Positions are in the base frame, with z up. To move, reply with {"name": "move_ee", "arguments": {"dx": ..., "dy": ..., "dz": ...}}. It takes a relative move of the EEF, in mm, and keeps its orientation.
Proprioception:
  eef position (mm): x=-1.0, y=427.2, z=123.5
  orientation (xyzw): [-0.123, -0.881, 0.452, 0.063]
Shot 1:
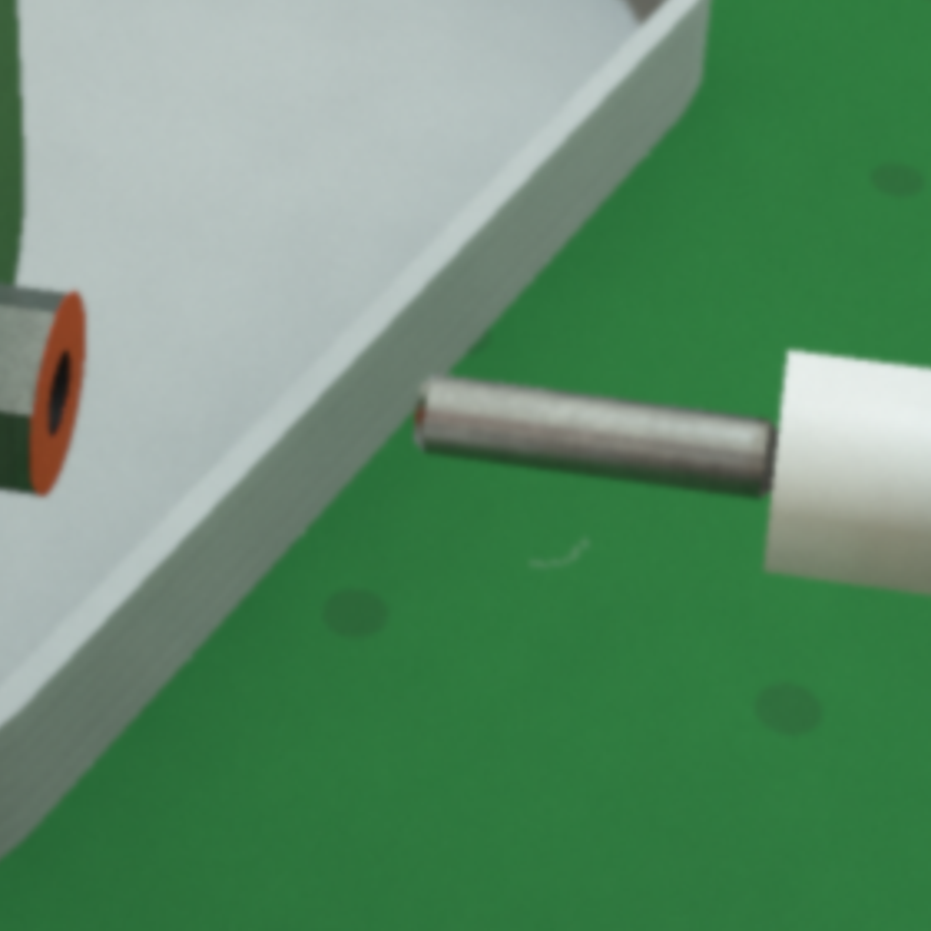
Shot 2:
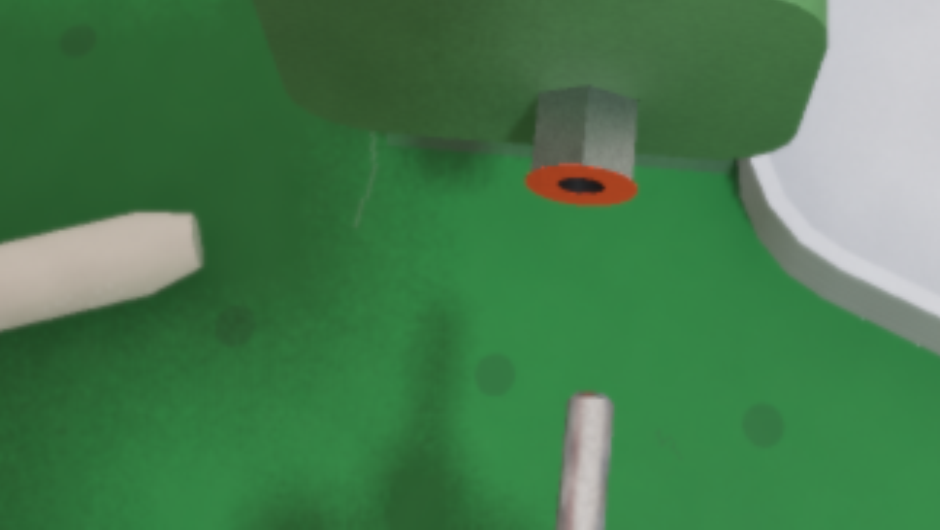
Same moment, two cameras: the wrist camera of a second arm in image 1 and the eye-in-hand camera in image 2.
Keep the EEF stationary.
{"name": "move_ee", "arguments": {"dx": 0.0, "dy": 0.0, "dz": 0.0}}
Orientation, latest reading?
[-0.123, -0.881, 0.452, 0.063]
